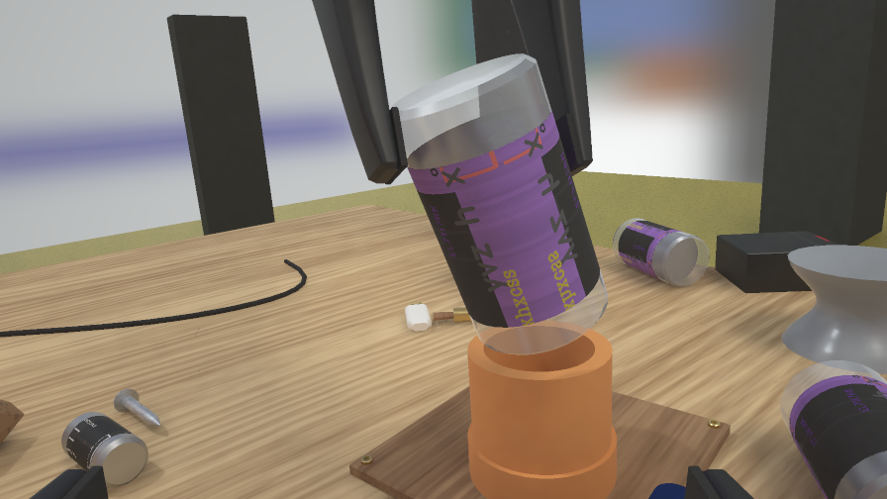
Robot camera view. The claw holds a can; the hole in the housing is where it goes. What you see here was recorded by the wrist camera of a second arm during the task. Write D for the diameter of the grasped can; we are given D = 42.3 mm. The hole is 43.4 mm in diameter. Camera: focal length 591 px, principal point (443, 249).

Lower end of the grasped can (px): (542, 316)
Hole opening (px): (538, 346)
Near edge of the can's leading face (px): (547, 351)
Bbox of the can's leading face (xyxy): [485, 282, 602, 354]
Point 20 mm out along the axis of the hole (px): (537, 298)
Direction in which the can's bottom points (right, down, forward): [0.36, 0.85, 0.38]
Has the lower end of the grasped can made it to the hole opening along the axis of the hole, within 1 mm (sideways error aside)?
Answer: No
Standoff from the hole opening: 28.7 mm
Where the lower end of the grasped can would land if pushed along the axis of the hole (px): (544, 398)
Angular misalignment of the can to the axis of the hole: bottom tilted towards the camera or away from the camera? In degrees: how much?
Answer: Away, 12°
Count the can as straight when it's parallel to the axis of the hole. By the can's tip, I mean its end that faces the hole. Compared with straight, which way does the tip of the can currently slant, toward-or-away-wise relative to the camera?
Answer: Away from the camera
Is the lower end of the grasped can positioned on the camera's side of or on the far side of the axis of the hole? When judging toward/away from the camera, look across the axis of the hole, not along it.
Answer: Camera's side
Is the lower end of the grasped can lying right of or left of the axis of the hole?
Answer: Right
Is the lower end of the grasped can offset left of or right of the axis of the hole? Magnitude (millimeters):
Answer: Right, 1.6 mm
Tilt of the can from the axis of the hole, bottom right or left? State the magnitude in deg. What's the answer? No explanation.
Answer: Right, 16°
